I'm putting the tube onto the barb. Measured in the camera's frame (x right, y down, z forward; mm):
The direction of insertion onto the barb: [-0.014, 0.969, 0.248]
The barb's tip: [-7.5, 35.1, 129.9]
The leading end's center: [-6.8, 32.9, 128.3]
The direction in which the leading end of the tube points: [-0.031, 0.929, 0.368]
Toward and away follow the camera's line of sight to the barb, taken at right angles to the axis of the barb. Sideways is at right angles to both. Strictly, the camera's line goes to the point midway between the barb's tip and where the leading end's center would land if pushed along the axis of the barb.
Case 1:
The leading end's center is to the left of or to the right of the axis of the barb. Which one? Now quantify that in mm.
Right, 0.5 mm

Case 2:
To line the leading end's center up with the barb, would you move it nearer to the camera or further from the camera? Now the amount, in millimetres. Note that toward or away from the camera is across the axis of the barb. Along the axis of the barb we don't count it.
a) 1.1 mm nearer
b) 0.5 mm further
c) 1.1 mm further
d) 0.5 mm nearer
c

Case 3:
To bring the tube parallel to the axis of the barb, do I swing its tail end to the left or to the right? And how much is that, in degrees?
Left, 1°

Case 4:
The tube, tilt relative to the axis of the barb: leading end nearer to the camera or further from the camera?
Further
